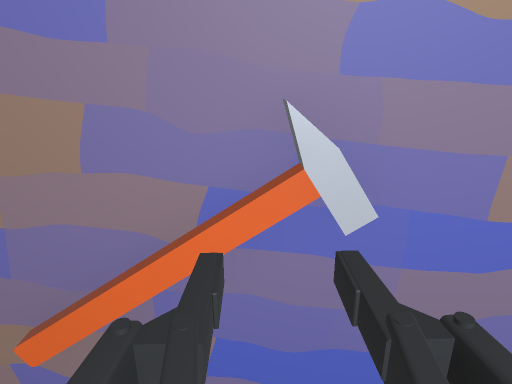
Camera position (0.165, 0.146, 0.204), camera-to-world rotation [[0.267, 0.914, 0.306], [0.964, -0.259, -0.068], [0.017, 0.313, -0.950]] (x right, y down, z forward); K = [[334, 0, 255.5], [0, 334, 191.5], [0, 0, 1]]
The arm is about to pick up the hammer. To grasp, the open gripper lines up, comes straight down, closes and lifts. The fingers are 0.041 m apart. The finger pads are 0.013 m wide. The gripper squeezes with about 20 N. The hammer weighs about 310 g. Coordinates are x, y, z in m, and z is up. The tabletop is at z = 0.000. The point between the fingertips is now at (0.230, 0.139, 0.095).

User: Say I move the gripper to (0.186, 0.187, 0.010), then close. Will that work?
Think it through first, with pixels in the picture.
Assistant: Open fingertips: (292, 100) and (365, 99)
Their height above the table: 0.010 m
Way in: a finger hits the hammer at (294, 108).
Answer: No

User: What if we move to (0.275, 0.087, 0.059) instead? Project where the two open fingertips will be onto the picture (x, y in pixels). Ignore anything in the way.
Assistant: (158, 327) and (236, 325)

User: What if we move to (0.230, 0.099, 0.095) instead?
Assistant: (121, 294) and (230, 292)
